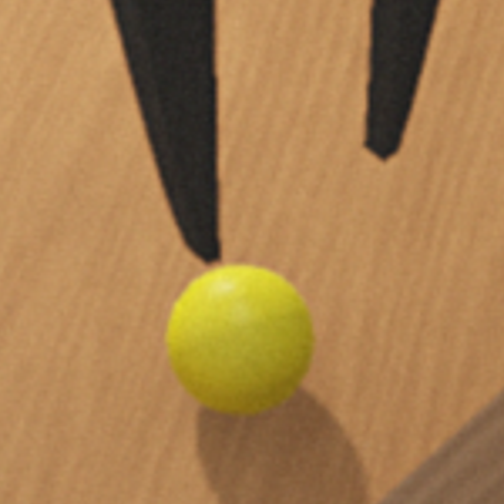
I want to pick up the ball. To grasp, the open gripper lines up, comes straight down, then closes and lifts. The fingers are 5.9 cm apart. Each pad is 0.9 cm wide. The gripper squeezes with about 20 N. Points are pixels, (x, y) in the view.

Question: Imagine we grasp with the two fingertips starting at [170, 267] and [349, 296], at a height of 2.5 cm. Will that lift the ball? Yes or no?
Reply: No
